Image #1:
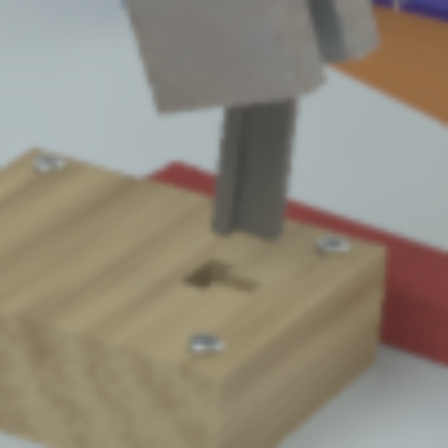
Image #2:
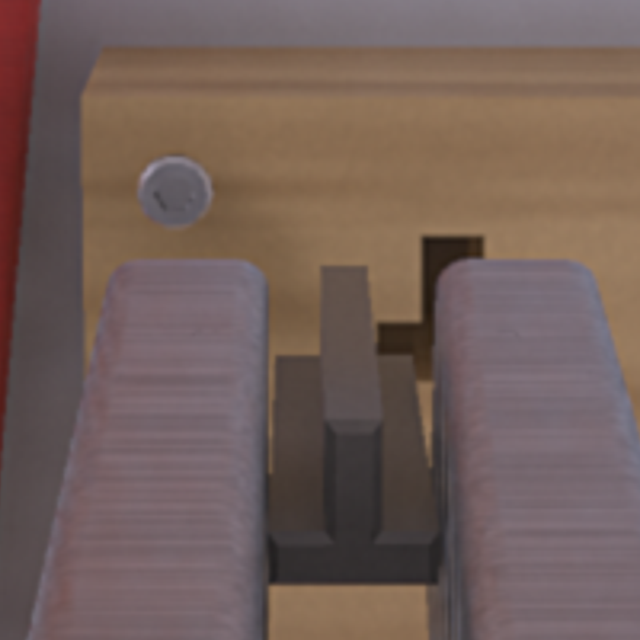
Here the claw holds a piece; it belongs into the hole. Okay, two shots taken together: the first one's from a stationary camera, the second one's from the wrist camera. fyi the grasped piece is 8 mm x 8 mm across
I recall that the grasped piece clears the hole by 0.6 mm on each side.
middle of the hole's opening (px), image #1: [226, 279]
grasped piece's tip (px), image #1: [250, 232]
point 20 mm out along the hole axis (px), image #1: [237, 138]
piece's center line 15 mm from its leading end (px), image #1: [262, 128]
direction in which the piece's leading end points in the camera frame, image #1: [-0.08, 0.93, 0.37]
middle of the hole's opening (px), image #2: [452, 309]
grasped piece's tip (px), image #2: [343, 331]
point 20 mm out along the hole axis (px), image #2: [475, 416]
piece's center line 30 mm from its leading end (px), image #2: [353, 498]
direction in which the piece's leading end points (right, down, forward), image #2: [-0.02, -0.14, 0.99]
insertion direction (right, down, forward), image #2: [-0.02, -0.17, 0.99]
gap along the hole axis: 4 mm
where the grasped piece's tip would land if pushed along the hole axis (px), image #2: [342, 310]
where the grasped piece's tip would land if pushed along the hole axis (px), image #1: [248, 262]
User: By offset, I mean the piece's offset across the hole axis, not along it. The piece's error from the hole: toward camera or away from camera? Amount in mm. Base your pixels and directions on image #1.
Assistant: Away from camera, 6 mm.
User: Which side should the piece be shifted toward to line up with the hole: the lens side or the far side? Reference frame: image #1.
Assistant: the lens side
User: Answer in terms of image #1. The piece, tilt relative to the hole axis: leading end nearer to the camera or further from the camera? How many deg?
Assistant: further, 1°
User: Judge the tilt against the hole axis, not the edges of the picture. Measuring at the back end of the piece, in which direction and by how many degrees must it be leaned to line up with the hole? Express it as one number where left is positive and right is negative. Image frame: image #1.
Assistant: +2°
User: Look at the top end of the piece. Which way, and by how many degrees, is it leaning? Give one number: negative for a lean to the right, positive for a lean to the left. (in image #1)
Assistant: -2°
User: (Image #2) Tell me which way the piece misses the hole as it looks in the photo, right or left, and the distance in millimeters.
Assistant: Left, 7 millimeters
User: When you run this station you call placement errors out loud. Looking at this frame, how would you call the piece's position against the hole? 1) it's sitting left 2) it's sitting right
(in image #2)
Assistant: 1
